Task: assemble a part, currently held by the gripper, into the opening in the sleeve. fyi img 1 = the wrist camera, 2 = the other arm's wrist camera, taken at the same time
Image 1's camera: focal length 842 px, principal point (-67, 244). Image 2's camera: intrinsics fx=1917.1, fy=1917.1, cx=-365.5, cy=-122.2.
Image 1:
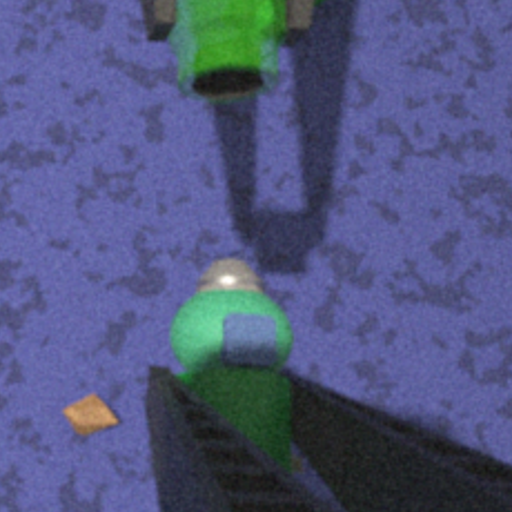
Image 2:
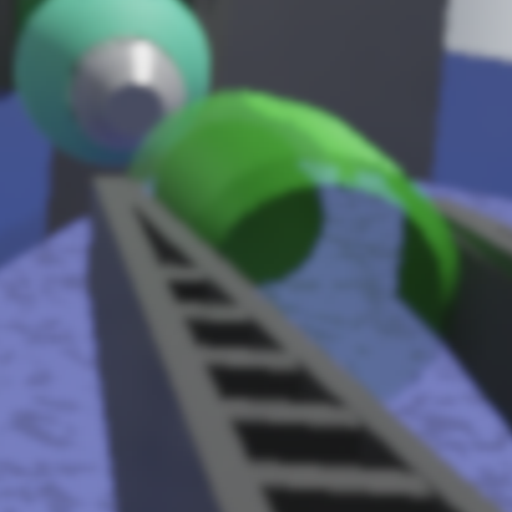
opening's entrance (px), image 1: (227, 85)
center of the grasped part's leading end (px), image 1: (229, 264)
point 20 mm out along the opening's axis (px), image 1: (229, 188)
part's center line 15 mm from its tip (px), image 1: (230, 347)
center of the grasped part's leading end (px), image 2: (135, 108)
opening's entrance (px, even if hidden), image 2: (230, 195)
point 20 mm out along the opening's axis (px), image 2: (171, 129)
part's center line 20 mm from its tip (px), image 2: (100, 53)
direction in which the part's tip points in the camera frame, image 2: [-0.06, 0.19, -0.98]
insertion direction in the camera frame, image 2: [-0.03, 0.15, -0.99]
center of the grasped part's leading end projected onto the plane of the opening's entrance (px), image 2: (226, 214)
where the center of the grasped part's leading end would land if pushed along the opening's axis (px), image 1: (225, 89)
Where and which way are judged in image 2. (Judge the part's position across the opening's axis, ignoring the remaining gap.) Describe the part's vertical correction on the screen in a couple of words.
Move it up
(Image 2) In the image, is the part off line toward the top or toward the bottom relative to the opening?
Toward the bottom
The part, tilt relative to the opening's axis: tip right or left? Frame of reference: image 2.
left
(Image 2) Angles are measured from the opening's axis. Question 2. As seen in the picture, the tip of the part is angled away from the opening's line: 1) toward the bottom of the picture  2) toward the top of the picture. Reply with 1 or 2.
1
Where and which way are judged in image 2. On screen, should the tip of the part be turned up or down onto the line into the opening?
up
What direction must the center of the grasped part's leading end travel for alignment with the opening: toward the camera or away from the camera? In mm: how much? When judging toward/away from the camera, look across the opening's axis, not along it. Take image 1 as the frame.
toward, 1.7 mm
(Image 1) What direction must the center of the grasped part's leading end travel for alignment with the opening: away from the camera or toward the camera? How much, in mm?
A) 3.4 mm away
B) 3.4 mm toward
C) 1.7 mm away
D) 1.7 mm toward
D
